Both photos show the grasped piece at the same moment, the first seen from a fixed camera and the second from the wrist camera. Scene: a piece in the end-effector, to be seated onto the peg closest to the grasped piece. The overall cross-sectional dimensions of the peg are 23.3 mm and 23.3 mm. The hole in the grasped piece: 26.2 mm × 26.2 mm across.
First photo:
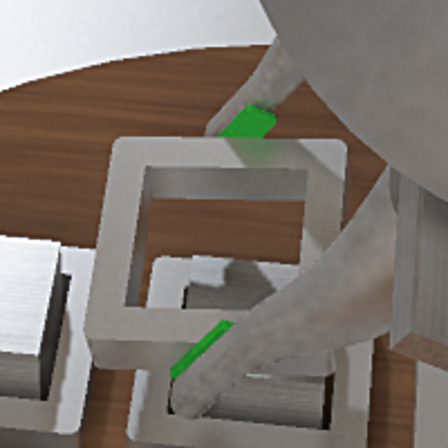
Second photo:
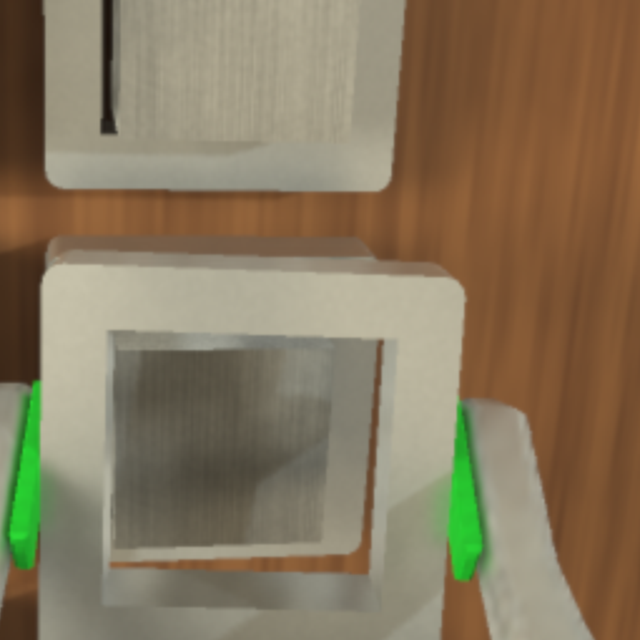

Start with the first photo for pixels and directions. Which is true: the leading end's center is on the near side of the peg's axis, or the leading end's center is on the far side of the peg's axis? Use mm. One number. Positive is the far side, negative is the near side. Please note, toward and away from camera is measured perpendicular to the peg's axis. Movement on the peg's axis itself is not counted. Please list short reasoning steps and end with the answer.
The first photo: leading end at x=224, y=268, peg at x=257, y=318
The second photo: leading end at x=245, y=445, peg at x=223, y=450
Let g be the gap along the axis, d the offset away from the first photo's camera, and s the offset to the right in the first photo
s ≈ -5.5 mm
In the first photo it looks 7.4 mm out along the axis: 0.62 g + 0.78 d + 0.01 s = 7.4
In the second photo it looks 2.2 mm across the axis (right is positive): 0.97 d - 0.23 s = 2.2
Solving: g = 10.8 mm, d = 1.0 mm
=> 1.0

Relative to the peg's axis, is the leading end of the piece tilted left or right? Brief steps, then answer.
Leading end at x=224, y=268
10 mm back along its center line: x=216, y=232
If it were straight, that would be at x=226, y=226
The difference has a component of 8.9 px left
At about 6.45 px/mm, that's 8.9 / 6.45 = 1.4 mm
Its tail end leans asin(1.4 / 10) = 8° that way, so its leading end points right
=> Right

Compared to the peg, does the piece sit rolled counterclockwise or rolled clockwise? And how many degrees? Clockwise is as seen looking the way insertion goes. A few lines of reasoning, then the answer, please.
Across its leading end, its midline runs from x=107, y=265 to x=344, y=271
Matched to the peg, that would run from x=107, y=266 to x=344, y=270
So it's rolled about 0°
=> 0°

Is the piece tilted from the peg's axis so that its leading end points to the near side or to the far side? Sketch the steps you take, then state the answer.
If it were straight, the piece would be seen about 40° from end-on
It's seen about 34° from end-on
Its tail end leans 40 - 34 = 6° to the near side, so its leading end points to the far side
=> Far side
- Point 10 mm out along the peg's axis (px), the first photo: x=259, y=278
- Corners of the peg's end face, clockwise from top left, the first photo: x=193, y=255, x=334, y=269, x=324, y=384, x=177, y=369
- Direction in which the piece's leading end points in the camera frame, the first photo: [0.15, 0.67, 0.73]
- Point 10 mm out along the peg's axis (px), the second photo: x=235, y=492
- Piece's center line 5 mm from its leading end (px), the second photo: x=246, y=461
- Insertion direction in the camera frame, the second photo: [-0.15, -0.32, 0.94]
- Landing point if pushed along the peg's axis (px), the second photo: x=230, y=402
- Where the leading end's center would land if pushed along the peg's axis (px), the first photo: x=223, y=311
